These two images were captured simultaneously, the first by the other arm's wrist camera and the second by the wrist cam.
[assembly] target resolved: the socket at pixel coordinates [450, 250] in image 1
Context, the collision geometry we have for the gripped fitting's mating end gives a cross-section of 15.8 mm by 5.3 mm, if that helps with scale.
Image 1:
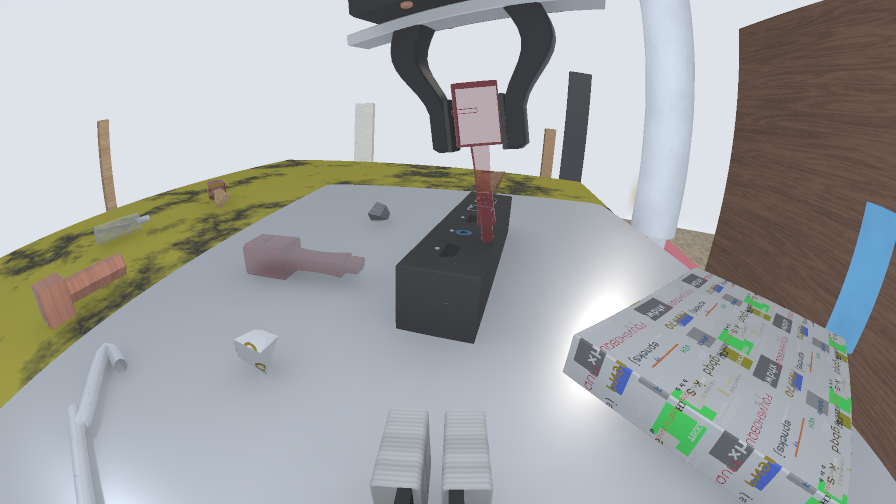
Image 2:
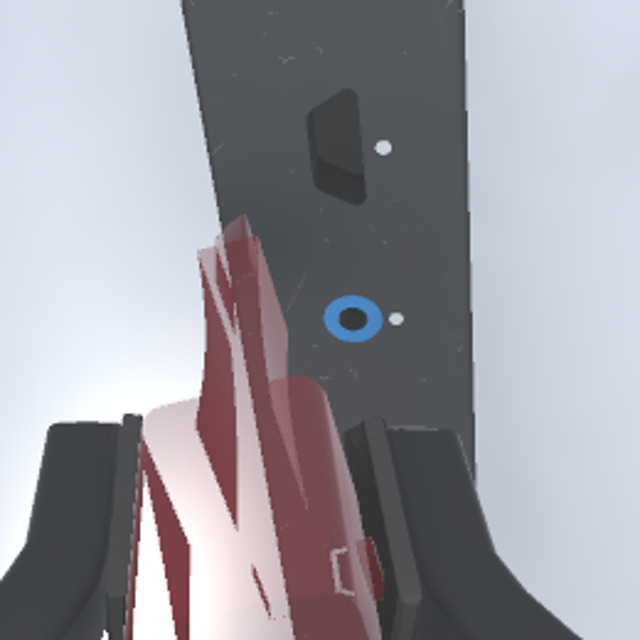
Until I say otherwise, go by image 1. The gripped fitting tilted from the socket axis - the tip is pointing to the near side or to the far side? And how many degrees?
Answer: 0°
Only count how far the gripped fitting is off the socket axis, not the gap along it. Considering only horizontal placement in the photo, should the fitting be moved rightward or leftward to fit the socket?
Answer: It should be moved leftward.
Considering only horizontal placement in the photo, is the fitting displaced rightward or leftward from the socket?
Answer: It's displaced rightward.
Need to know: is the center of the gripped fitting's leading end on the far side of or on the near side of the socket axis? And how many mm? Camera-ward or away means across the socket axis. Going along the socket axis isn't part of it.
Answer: Far side, 12.0 mm
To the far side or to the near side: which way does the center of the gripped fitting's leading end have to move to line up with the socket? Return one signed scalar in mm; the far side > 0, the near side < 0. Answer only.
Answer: -12.0
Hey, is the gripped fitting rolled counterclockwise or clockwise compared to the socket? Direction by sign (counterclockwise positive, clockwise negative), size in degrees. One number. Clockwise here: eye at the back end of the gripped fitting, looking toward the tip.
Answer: 8
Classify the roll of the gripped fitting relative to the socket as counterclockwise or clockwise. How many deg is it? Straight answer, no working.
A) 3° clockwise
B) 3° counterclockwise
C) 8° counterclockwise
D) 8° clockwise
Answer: C
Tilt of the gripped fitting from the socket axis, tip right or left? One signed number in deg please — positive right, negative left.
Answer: 9
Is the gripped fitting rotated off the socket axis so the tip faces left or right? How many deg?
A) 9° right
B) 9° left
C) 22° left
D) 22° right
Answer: A
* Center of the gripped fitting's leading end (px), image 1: (487, 237)
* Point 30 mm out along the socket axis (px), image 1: (455, 184)
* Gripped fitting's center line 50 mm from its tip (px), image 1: (479, 131)
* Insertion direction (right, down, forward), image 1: [-0.06, 0.93, 0.36]
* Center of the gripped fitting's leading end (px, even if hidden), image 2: (241, 259)
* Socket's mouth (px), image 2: (335, 150)
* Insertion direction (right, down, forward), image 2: [0.18, -0.56, 0.81]
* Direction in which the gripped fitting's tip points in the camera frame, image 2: [0.03, -0.53, 0.85]
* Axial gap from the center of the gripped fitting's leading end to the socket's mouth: 3.7 mm
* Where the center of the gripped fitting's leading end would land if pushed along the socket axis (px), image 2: (244, 245)
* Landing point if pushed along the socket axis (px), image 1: (487, 244)
